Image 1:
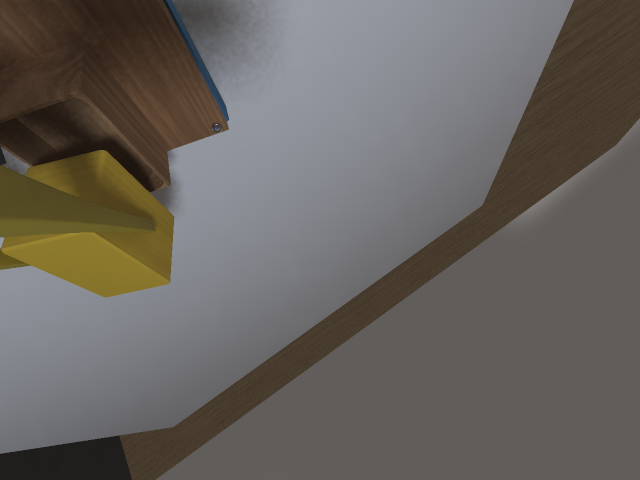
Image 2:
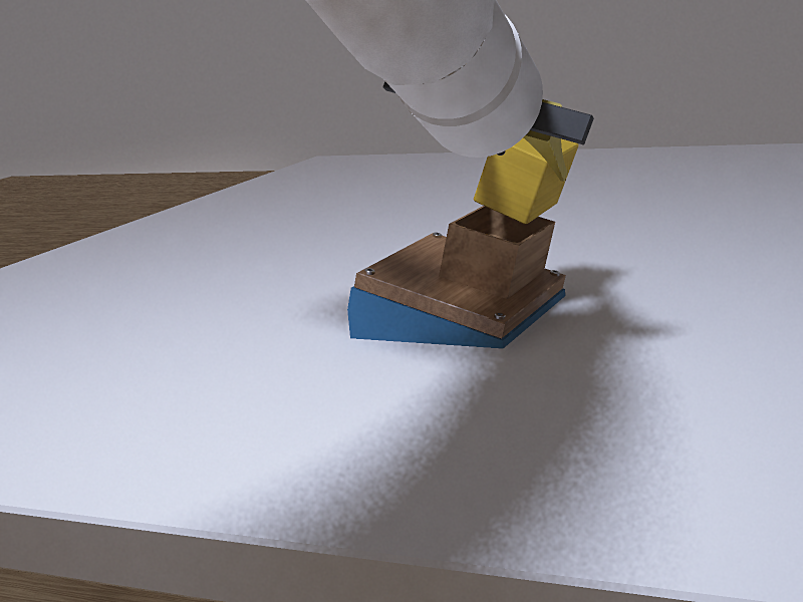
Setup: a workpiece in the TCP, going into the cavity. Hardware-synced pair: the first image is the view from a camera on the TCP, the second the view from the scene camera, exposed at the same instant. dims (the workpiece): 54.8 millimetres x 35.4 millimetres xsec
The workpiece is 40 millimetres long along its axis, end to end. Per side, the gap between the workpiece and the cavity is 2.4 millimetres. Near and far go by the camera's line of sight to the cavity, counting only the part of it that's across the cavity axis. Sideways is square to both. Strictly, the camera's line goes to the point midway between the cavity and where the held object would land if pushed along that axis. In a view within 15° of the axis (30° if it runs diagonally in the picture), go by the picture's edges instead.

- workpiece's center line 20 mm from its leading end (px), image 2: [526, 171]
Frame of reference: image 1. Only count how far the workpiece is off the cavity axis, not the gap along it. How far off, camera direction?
11.3 mm too far from the camera.
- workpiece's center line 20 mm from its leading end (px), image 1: [104, 230]
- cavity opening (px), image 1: [89, 161]
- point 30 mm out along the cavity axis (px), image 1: [87, 214]
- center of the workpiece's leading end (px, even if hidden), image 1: [111, 195]
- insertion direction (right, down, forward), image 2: [-0.17, 0.91, 0.38]
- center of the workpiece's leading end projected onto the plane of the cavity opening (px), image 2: [512, 217]
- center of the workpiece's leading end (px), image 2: [515, 202]
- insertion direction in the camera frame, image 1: [-0.29, -0.84, 0.46]
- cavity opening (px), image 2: [503, 222]
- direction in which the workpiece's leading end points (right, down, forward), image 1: [-0.15, -0.86, 0.48]
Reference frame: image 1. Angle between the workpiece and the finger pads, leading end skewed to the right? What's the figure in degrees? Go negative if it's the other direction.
8
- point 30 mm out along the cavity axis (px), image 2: [514, 173]
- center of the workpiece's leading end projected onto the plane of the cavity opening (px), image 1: [110, 180]
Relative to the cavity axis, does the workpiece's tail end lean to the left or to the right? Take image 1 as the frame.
left
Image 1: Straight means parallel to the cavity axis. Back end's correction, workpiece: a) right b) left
a
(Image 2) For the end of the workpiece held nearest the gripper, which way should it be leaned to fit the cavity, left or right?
left
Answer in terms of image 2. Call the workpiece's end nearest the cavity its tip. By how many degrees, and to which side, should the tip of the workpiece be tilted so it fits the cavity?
7° to the right
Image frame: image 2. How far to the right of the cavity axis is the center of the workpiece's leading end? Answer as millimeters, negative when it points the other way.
4.5
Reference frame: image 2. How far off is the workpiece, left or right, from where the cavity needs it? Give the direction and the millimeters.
4.5 mm right
